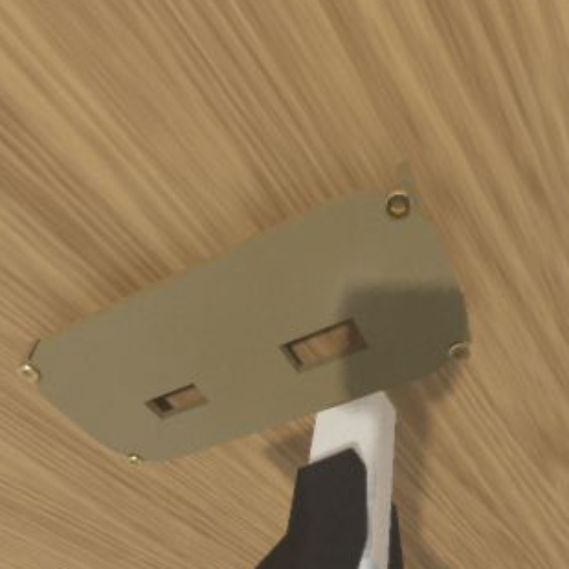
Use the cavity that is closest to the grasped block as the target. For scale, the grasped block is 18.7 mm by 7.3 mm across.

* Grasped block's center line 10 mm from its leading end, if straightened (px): (355, 440)
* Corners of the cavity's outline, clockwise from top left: (278, 346), (352, 317), (369, 348), (298, 374)
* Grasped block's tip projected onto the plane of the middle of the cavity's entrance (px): (358, 359)
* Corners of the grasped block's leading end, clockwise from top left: (317, 412), (383, 389), (395, 409), (331, 430)
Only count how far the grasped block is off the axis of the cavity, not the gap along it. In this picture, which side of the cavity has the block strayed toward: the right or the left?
It has strayed toward the right.
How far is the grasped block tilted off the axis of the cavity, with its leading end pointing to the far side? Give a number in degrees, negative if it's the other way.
1
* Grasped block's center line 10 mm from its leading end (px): (352, 439)
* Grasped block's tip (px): (356, 411)
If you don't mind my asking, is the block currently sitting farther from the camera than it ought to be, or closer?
farther
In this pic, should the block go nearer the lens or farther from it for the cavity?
Nearer
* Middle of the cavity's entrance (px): (323, 347)
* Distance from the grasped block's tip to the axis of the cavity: 0.0101 m
